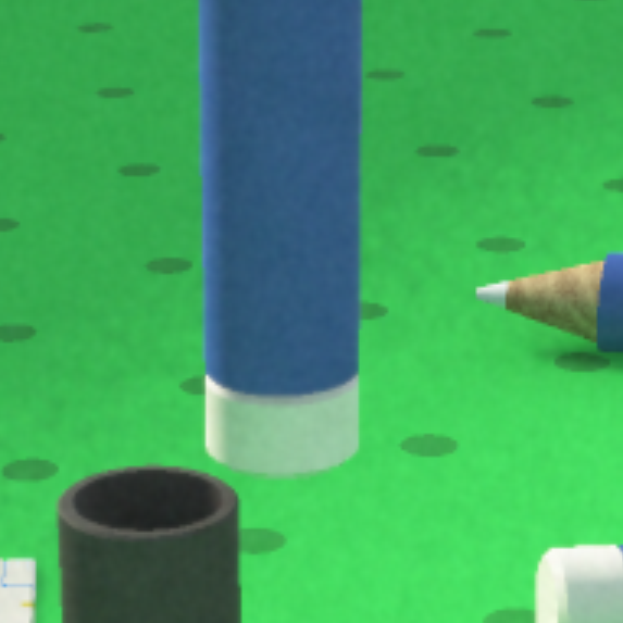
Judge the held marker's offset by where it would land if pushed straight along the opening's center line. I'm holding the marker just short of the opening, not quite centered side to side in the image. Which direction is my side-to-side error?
Rightward.

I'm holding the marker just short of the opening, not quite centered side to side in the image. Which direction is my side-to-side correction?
Leftward.

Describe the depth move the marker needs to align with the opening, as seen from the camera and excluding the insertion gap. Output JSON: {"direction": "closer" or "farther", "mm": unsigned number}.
{"direction": "farther", "mm": 5.9}

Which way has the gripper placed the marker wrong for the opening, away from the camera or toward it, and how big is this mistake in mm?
Toward the camera, 5.9 mm.

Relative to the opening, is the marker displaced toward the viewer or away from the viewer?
Toward the viewer
